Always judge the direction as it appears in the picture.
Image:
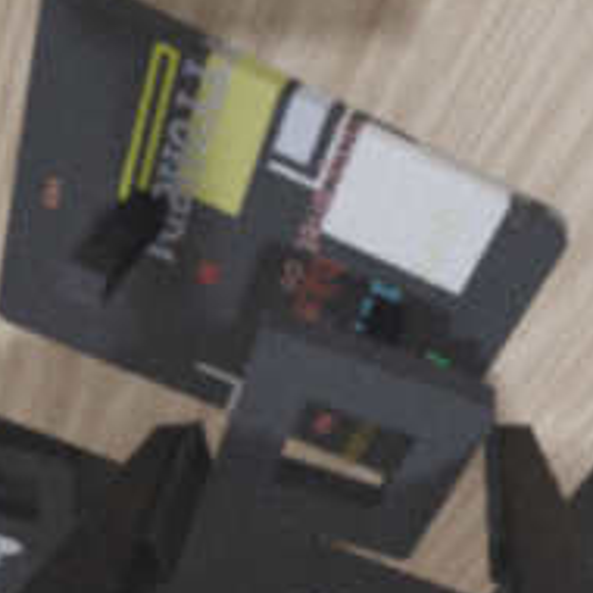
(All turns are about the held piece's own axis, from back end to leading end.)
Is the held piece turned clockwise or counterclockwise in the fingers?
clockwise
